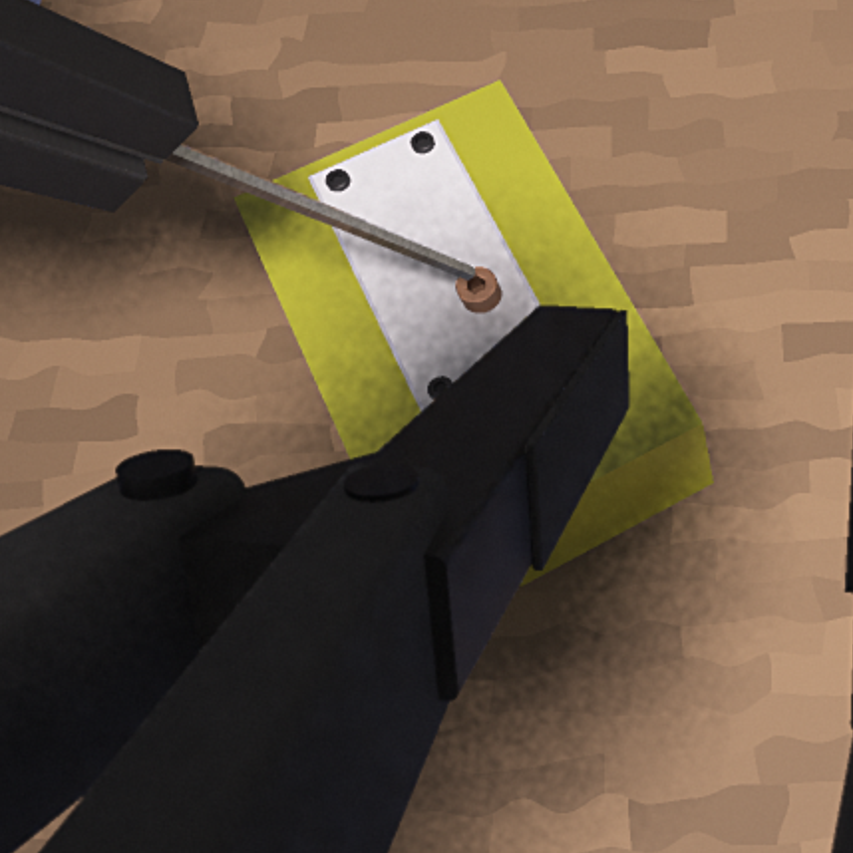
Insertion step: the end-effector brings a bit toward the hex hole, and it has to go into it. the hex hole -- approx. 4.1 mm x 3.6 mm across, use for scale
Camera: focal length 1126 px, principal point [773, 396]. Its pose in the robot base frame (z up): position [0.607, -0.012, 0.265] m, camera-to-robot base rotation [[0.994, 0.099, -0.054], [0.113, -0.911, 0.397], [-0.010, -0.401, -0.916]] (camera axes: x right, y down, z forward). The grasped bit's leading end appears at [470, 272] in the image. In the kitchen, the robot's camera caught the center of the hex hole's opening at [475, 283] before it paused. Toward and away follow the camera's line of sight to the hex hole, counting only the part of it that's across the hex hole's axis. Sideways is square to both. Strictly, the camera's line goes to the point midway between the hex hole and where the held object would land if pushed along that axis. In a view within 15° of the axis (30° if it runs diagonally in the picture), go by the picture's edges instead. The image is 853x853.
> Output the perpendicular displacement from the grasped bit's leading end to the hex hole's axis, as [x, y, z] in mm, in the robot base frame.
[-1.1, 1.4, 0.0]
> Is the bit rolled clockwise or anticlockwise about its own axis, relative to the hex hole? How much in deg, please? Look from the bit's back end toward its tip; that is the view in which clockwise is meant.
Hard to tell from this view: somewhere between 23 degrees clockwise and 10 degrees anticlockwise. I'd look again from closer, or from another side.
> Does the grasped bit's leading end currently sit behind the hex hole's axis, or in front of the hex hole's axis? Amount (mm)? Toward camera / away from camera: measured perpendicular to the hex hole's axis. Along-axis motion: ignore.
In front, 1.7 mm
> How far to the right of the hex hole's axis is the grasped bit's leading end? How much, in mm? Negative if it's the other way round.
0.1
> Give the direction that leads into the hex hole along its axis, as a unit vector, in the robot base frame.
[0.00, 0.00, -1.00]
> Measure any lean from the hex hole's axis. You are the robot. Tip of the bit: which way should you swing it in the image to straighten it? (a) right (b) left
b
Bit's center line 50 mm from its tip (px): [238, 178]
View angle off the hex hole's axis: 33 degrees
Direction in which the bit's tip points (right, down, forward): [0.53, 0.22, 0.82]
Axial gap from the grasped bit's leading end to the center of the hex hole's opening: 6.9 mm
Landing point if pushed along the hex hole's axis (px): [479, 289]
